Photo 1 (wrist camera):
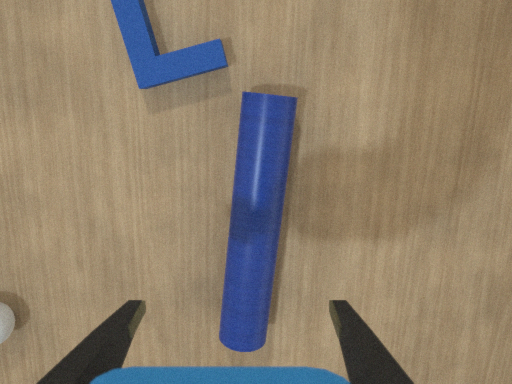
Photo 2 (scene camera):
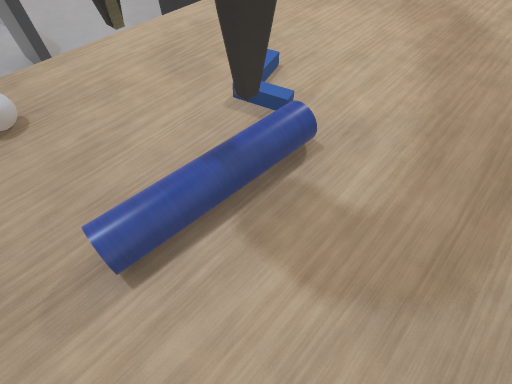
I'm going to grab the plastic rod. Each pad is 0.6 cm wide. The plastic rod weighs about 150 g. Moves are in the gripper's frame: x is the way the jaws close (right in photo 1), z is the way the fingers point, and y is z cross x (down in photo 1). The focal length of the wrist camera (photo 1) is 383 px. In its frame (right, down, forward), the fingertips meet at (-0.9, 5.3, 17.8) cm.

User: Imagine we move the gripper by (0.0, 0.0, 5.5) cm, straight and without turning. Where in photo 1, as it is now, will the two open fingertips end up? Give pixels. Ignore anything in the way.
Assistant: (171, 256) and (312, 256)

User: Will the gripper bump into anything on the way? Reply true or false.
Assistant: false

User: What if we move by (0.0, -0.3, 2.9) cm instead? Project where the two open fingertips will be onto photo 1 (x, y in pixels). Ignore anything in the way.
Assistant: (161, 271) and (319, 271)

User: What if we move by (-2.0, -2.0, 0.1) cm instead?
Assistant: (100, 265) and (287, 265)

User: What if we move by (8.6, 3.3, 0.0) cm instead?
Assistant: (327, 366) and (503, 366)

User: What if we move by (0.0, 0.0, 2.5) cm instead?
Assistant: (158, 280) and (319, 279)

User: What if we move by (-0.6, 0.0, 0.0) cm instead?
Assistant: (132, 305) and (315, 305)

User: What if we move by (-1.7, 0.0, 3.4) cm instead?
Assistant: (132, 272) and (286, 272)
